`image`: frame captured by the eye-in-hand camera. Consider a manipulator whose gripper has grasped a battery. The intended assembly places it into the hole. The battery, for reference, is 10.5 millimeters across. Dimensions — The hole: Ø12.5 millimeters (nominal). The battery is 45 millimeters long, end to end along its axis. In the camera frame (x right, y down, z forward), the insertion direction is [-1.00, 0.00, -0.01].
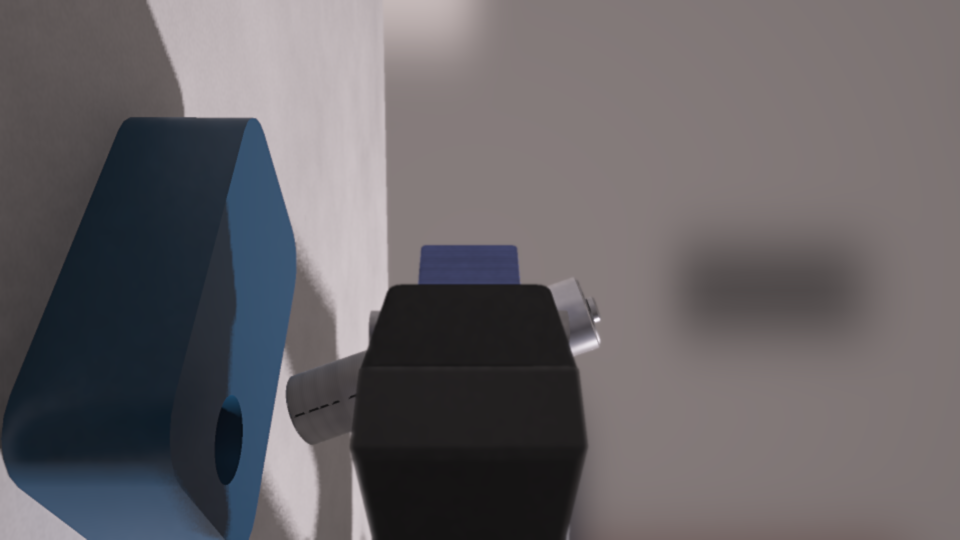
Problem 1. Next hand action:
Tilt the battery's rear end 18 degrees down in the image and 10 degrees away from the camera, pivoting on its tip. Move the battery 4 mm down in the image and 2 mm toward the camera. Then push it straight in.
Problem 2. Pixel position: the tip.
(301, 410)
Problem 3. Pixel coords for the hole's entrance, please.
(229, 439)
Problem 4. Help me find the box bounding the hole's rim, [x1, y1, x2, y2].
[214, 395, 242, 485]
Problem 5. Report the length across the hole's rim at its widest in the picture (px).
90 px
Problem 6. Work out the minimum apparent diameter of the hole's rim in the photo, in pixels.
28 px
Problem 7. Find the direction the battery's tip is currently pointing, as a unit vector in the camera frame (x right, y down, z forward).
[-0.94, 0.33, 0.09]
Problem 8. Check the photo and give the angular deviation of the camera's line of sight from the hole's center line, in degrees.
73 degrees
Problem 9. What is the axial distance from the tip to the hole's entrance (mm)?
9 mm
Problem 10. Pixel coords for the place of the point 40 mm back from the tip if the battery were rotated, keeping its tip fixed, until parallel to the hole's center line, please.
(575, 410)
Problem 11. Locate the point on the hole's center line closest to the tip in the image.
(296, 439)
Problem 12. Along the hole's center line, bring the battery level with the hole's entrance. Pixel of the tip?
(235, 411)
